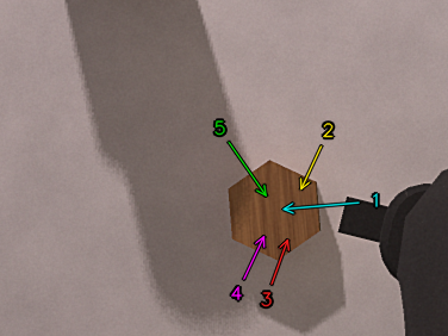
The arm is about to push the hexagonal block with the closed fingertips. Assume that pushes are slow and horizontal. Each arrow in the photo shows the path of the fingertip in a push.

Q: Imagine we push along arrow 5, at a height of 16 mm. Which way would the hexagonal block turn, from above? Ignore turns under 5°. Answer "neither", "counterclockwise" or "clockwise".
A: neither
